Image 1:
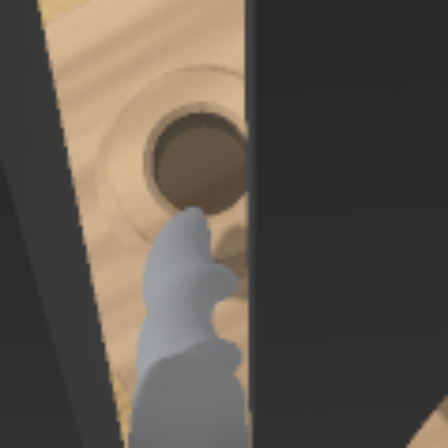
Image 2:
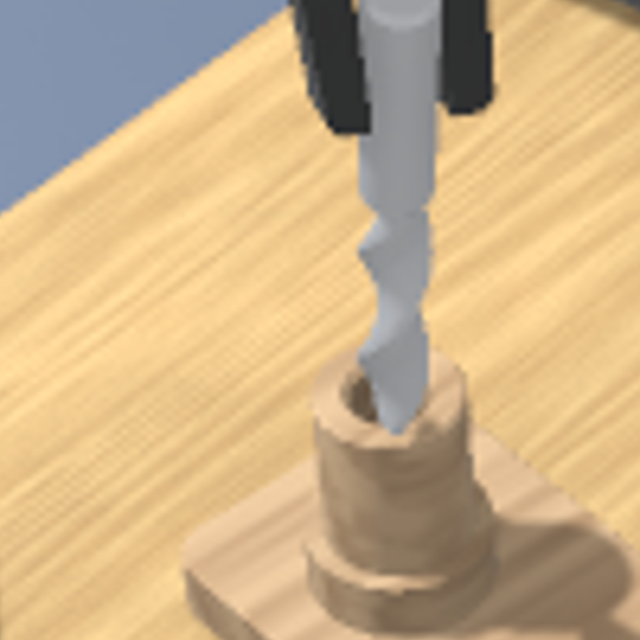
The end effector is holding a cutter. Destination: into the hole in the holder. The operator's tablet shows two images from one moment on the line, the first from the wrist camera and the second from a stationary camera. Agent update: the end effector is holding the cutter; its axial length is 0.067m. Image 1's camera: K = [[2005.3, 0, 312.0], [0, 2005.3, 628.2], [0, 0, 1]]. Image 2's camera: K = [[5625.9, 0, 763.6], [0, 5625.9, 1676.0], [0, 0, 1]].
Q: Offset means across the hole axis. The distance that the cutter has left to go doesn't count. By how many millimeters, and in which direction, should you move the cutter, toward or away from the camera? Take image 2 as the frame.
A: 7 mm away from the camera
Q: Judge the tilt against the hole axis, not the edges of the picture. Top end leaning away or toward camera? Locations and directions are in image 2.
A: toward
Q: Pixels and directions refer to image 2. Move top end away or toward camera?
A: away
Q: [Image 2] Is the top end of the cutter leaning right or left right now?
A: Right
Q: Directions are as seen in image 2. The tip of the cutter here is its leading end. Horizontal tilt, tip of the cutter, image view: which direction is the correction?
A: Right
